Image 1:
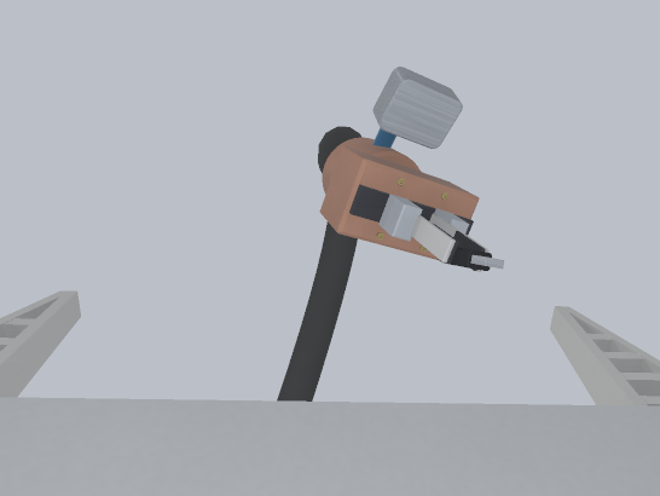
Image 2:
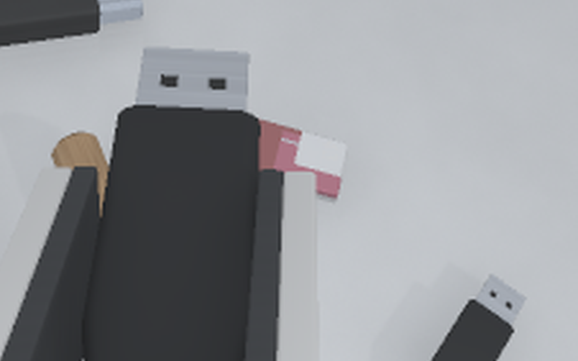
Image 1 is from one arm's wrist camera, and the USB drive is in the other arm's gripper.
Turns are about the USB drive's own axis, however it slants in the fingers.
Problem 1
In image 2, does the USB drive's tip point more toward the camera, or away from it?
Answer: away
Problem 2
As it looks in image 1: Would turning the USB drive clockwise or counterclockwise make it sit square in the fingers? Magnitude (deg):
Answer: clockwise, 4°
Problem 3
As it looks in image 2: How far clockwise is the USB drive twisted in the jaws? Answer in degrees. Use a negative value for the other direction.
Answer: 4
